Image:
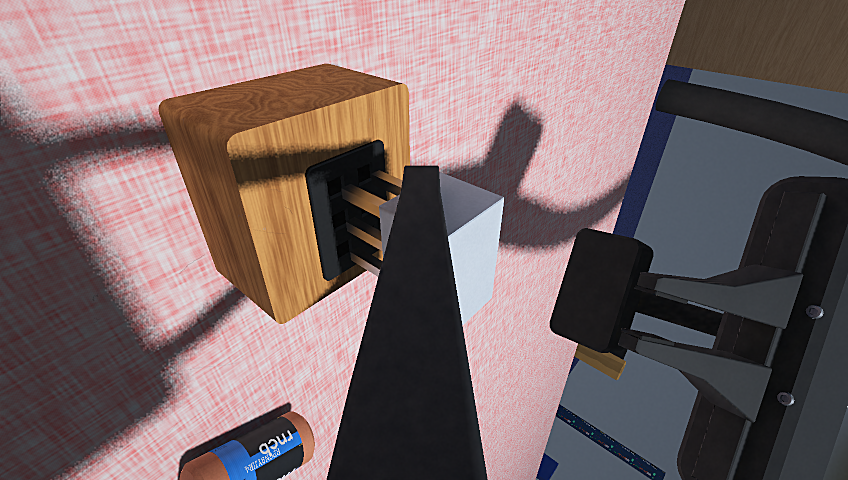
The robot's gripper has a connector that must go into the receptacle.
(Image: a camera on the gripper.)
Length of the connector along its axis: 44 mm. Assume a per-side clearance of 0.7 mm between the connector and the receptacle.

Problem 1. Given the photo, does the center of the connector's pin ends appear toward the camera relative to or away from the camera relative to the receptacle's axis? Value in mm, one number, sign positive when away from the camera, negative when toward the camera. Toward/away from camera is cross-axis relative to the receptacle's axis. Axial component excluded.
1
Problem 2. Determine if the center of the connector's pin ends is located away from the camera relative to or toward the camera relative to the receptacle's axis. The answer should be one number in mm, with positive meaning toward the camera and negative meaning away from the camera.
-1
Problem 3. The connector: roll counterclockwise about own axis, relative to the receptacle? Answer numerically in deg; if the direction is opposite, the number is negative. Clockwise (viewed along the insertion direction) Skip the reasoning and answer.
0.7
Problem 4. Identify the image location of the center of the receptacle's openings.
(354, 212)
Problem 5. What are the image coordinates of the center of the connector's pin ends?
(364, 216)
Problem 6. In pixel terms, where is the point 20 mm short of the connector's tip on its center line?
(409, 239)
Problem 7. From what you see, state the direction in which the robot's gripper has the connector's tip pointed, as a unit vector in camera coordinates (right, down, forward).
[-0.76, -0.39, 0.53]
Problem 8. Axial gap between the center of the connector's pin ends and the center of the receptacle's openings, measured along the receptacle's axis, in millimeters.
4 mm
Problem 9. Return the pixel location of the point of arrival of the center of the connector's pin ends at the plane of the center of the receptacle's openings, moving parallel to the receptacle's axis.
(357, 212)
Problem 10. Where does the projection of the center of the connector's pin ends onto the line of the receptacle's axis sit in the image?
(362, 217)
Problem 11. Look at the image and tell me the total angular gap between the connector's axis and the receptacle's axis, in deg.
0.0
